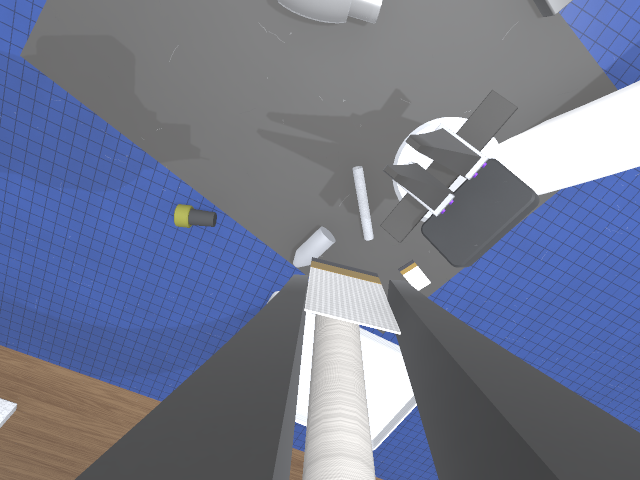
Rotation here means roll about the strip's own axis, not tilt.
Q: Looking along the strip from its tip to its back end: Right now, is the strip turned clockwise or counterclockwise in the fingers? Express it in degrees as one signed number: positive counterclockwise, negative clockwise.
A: 11
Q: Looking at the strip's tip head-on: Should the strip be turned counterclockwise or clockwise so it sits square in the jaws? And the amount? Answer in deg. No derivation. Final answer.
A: 11° clockwise
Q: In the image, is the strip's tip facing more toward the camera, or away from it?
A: away
